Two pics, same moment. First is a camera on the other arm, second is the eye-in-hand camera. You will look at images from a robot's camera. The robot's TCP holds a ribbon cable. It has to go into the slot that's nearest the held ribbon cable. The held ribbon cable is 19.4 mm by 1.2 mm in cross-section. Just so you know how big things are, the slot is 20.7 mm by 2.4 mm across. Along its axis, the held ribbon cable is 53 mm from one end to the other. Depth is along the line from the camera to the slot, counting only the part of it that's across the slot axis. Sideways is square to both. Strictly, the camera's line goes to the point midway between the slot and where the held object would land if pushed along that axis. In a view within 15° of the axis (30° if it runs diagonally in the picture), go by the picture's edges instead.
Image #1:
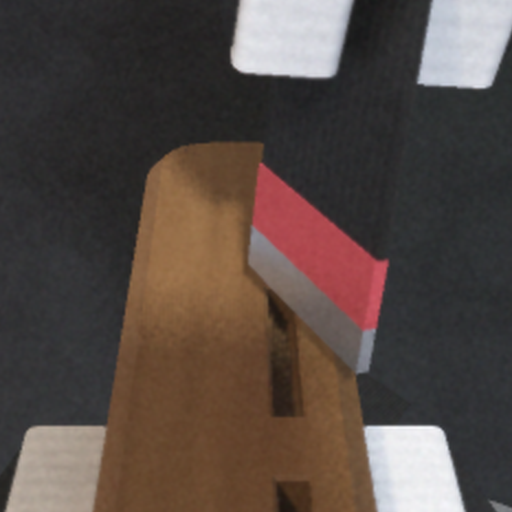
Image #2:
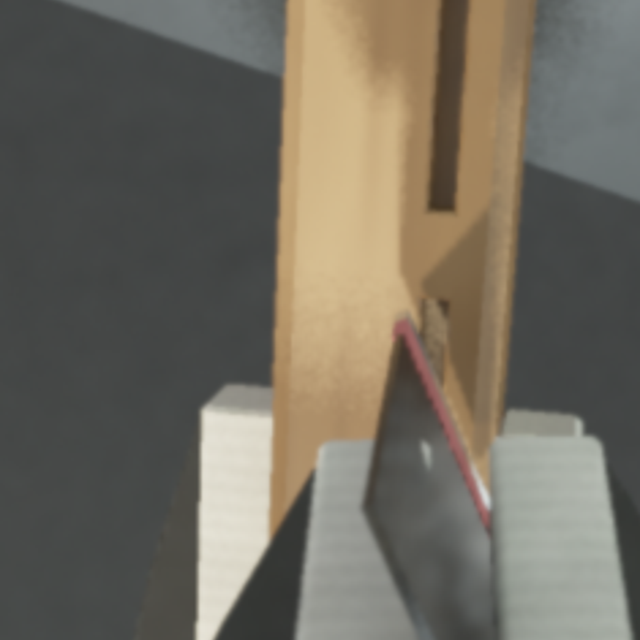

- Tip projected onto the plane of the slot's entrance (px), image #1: [302, 338]
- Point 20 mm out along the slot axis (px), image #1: [289, 126]
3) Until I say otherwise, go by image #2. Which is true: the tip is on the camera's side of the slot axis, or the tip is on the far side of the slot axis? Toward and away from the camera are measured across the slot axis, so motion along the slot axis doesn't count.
Camera's side
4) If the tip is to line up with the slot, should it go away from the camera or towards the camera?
Away
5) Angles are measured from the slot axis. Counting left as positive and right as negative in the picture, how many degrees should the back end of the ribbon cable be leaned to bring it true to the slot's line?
5°
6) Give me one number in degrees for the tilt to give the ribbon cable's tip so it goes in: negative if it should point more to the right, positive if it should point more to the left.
-5°
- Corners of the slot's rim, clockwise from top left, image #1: [267, 286], [293, 286], [304, 414], [273, 414]
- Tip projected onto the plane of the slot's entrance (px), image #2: [447, 403]
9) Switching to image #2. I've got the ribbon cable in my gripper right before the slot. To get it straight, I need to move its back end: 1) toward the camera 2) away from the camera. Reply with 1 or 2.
2
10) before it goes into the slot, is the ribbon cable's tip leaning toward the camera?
no
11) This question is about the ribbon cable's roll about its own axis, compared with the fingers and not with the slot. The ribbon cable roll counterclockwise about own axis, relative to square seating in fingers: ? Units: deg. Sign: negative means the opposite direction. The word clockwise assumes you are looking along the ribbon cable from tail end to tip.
+21
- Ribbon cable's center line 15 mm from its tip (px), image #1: [327, 151]
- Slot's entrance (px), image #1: [284, 344]
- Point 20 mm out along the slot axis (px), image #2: [398, 480]
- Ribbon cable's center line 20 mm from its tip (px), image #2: [442, 479]
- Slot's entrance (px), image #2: [427, 412]
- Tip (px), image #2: [444, 410]
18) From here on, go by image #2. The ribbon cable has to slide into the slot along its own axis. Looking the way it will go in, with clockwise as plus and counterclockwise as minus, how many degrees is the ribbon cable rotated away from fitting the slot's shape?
-26°
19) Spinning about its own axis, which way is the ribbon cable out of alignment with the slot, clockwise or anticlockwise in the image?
It's out anticlockwise.
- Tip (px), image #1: [303, 313]
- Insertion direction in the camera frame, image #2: [0.10, -0.24, 0.96]
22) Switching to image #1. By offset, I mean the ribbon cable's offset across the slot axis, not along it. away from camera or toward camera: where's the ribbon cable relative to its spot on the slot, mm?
away from camera, 1 mm
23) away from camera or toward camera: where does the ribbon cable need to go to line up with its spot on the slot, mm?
toward camera, 1 mm
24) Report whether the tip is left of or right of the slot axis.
Right
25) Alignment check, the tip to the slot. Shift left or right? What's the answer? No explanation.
Left
